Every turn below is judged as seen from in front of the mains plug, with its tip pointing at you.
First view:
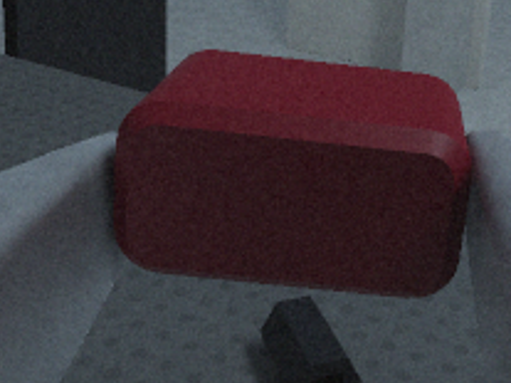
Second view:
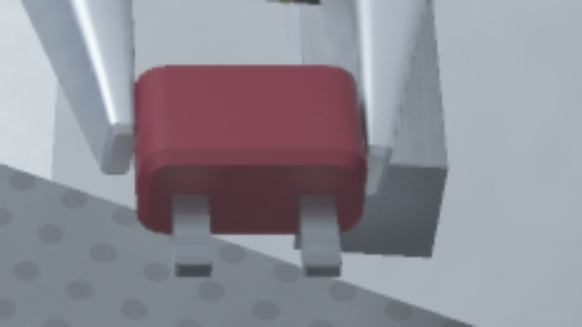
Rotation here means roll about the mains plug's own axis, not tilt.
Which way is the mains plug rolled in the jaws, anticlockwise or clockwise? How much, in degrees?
anticlockwise, 7°
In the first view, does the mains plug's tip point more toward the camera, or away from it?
away
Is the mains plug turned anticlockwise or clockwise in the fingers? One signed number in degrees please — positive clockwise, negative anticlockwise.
-7
